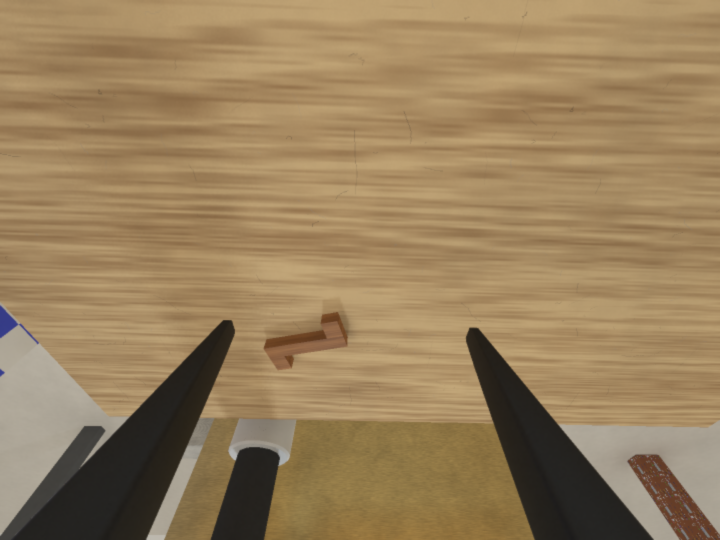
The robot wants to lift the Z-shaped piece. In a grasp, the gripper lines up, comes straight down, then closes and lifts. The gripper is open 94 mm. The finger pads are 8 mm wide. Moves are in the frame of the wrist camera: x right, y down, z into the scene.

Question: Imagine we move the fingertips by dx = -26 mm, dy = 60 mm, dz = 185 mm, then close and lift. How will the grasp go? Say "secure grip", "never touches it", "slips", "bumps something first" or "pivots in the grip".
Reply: bumps something first

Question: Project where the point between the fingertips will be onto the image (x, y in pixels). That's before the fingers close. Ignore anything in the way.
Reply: (332, 349)

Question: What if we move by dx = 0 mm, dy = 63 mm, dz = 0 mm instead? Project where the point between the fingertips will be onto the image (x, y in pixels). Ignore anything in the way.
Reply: (351, 485)

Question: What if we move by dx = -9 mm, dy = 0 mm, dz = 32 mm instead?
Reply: (335, 316)
